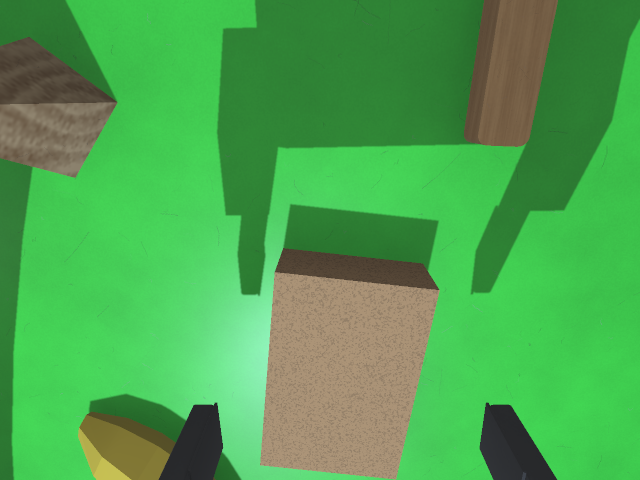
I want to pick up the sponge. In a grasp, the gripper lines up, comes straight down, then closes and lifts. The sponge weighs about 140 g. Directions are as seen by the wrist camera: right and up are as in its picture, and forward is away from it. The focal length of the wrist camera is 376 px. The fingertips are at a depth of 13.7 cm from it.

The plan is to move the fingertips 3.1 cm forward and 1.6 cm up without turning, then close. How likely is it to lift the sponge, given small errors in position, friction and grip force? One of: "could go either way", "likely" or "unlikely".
likely
